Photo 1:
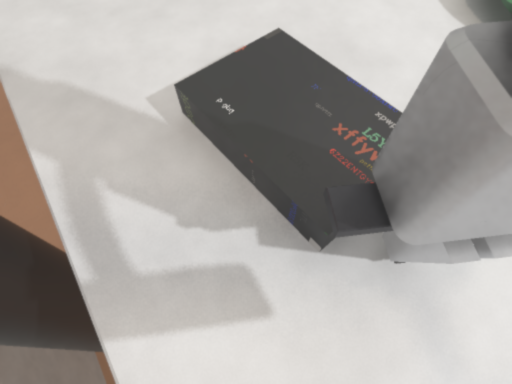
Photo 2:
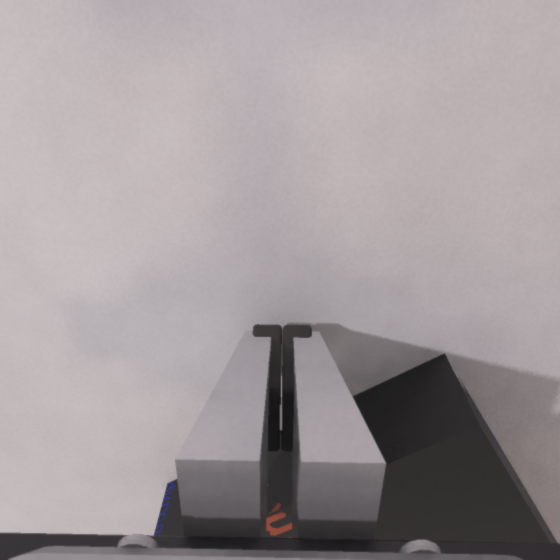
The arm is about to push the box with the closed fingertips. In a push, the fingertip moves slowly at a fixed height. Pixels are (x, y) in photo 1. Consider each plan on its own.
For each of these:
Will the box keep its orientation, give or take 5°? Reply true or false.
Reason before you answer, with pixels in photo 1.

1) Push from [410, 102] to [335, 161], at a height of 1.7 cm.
Center of mass: [296, 123]
Looking along the push, its line passes 3.8 cm left of the center of mass.
Pushing on the left turns it clockwise.
Answer: false

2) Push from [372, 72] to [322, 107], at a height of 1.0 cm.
Center of mass: [296, 123]
The line of the push goes through the center of mass.
That leaves almost no lever to turn it.
Answer: true
